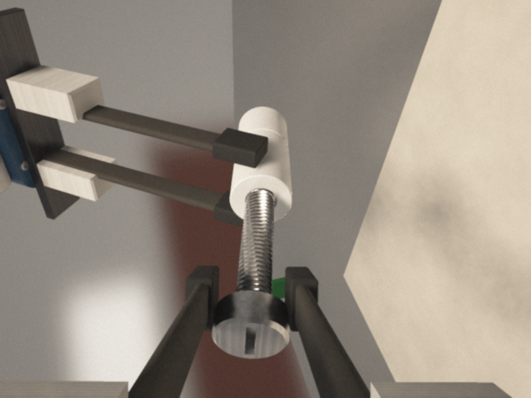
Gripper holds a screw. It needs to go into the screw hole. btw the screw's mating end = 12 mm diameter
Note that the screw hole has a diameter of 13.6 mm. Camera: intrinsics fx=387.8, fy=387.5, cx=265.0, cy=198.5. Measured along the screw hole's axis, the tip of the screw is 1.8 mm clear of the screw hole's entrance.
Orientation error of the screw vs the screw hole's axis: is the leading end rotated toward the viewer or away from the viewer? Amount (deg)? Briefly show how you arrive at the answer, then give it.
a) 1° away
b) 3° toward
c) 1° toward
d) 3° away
If it were straight, the screw would be seen about 38° from end-on
It's seen about 41° from end-on
Its back end leans 41 - 38 = 3° away from the viewer, so its leading end points toward the viewer
=> b
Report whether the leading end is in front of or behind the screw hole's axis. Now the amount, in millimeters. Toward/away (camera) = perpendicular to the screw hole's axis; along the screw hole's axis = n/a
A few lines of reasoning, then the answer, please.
Leading end at x=260, y=199, screw hole at x=261, y=201
Gap along the axis ≈ 1.8 mm
Pushed straight in, it lands at x=260, y=196
Its miss has a component of 4.4 px toward the viewer
Scale that way ≈ 1.87 px/mm
Offset = 4.4 / 1.87 = 2.4 mm
=> 2.4 mm in front
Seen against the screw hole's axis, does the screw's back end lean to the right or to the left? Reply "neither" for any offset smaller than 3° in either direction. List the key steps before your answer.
Leading end at x=260, y=199
50 mm back along its center line: x=253, y=303
If it were straight, that would be at x=257, y=298
The difference has a component of 4.5 px to the left
At about 3.18 px/mm, that's 4.5 / 3.18 = 1.4 mm
Its back end leans asin(1.4 / 50) = 2° that way, so its leading end points to the right
=> neither
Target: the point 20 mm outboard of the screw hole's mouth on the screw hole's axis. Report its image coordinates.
x=260, y=233
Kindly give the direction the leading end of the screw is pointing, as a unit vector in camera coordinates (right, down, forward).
[0.04, -0.66, 0.75]
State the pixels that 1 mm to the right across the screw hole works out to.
2.4
